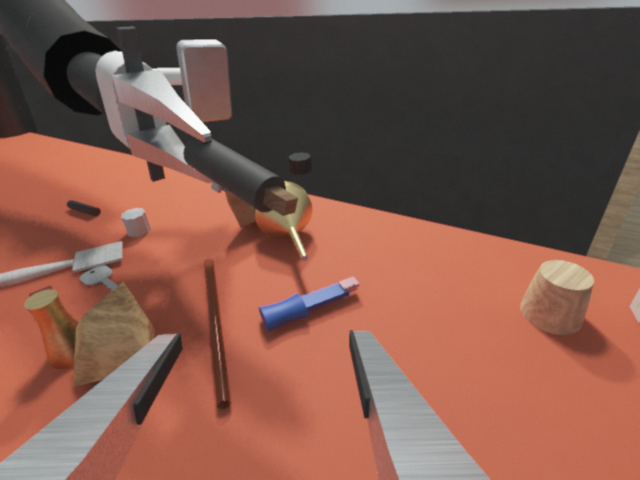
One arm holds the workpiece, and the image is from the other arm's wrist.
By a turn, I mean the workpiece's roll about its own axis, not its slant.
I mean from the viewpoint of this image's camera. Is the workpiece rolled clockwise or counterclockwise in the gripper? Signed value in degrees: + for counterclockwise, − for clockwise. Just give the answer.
-12

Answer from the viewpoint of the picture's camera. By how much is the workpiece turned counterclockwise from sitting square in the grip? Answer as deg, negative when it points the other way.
-12

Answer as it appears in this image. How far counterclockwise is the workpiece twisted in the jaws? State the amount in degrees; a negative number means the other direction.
-12
